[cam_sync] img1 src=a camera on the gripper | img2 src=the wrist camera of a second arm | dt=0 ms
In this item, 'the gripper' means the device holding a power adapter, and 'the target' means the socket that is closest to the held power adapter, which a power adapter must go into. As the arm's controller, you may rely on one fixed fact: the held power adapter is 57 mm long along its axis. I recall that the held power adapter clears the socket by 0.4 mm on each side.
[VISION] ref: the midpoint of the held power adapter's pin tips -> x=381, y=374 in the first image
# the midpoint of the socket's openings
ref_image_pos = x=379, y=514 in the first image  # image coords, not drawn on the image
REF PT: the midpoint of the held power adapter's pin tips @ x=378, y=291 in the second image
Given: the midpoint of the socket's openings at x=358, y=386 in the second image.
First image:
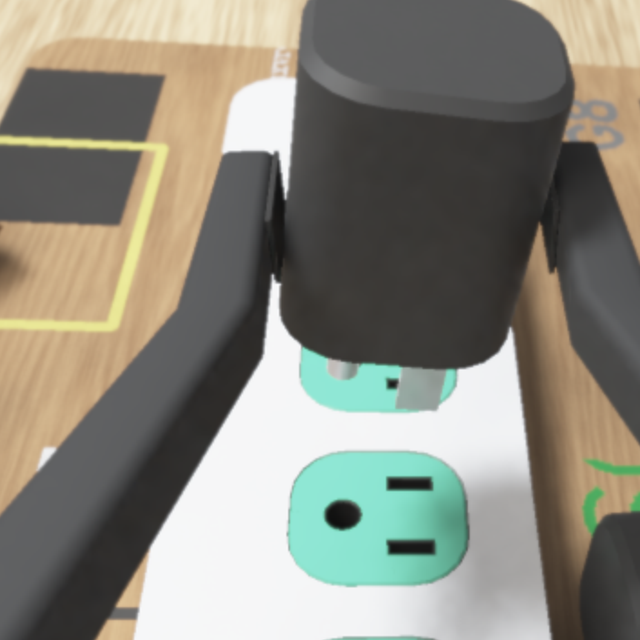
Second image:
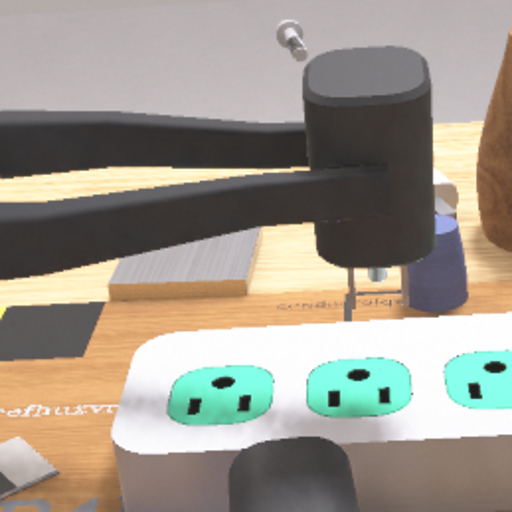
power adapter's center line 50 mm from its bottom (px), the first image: x=430, y=89
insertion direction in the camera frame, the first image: [-0.09, 0.73, 0.68]
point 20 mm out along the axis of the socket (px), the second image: x=354, y=316
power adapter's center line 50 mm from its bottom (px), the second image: x=367, y=101
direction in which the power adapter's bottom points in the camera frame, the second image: [0.07, 0.85, 0.52]
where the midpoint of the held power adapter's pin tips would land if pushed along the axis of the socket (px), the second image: x=383, y=384
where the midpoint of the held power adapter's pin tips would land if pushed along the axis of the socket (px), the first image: x=376, y=483
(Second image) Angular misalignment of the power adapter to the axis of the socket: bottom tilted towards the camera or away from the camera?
away
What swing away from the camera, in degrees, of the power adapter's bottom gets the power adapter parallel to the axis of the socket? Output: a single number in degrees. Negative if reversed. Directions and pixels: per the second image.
-5
